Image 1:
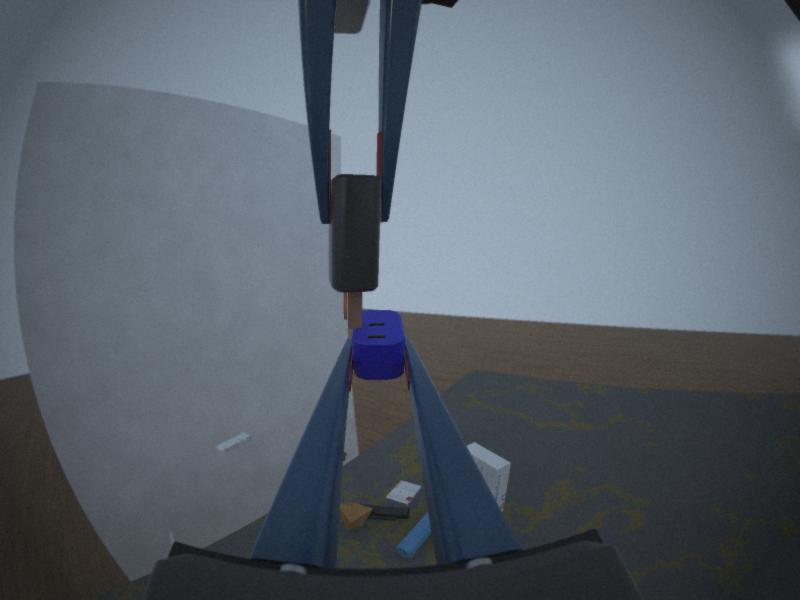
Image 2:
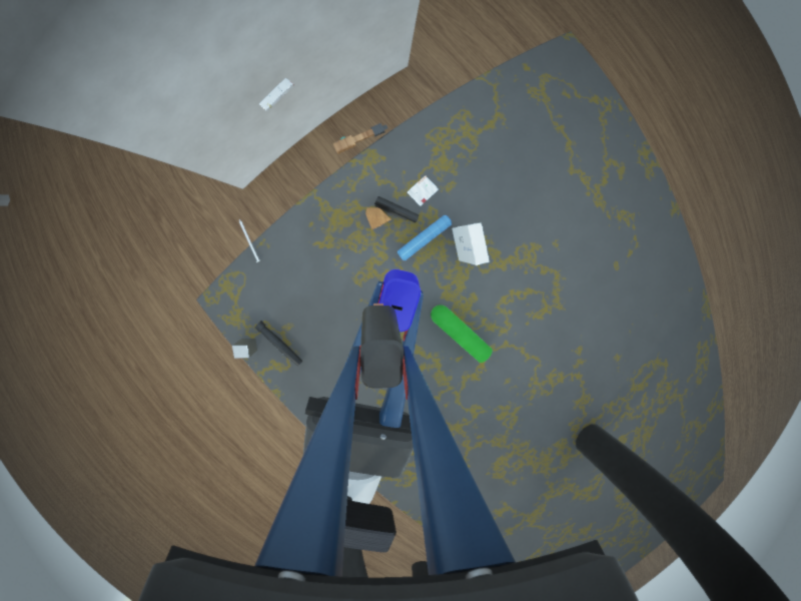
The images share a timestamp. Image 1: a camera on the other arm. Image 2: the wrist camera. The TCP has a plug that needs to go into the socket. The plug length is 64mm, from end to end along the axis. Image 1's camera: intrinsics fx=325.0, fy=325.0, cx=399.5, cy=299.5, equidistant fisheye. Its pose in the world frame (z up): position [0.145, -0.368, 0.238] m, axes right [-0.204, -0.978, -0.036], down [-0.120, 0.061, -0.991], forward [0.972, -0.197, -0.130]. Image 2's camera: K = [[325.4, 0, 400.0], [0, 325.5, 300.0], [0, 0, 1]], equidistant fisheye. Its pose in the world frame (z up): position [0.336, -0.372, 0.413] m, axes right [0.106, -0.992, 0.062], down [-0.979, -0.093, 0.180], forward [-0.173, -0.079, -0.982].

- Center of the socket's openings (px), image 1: x=376, y=330
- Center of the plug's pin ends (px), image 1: x=352, y=323
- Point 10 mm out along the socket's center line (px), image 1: x=376, y=309
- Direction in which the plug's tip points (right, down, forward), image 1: [-0.04, 0.96, 0.27]
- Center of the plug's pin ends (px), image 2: x=378, y=313
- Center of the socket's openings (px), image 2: x=394, y=316
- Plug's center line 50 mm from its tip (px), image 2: x=381, y=351
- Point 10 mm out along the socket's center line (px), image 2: x=394, y=323
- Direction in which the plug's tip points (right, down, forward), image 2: [-0.09, -0.34, 0.94]
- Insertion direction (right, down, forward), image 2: [-0.04, -0.40, 0.91]
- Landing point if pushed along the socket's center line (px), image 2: x=378, y=311
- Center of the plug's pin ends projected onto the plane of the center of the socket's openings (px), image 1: x=352, y=329
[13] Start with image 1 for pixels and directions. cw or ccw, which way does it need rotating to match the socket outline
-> cw
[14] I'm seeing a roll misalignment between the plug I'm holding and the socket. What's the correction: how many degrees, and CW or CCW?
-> 13.2° CW
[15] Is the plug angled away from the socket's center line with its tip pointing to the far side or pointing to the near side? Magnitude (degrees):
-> Near side, 4.4 degrees
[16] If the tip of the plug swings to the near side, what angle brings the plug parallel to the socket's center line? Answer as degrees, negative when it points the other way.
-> -4.4
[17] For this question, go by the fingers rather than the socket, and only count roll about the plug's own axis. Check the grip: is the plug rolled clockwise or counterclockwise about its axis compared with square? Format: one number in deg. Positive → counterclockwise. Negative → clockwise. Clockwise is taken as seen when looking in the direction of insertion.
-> 0.0
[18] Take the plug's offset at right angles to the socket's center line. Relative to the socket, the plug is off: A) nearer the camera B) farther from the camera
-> B
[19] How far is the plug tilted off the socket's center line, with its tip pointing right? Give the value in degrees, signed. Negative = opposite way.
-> -2.2
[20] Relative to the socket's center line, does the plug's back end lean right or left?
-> Right
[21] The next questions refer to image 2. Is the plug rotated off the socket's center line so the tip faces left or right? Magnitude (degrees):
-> Left, 3.0 degrees
